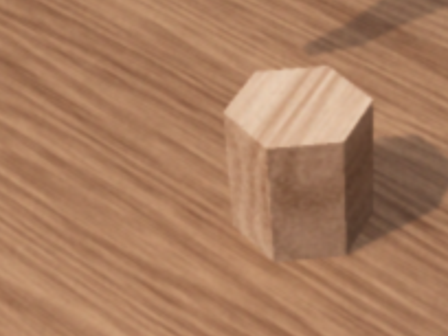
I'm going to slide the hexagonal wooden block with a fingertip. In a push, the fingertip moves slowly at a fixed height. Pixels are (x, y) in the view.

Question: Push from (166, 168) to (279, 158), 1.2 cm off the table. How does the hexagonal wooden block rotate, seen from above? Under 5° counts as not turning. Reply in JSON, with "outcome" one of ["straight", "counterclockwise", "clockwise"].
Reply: {"outcome": "clockwise"}
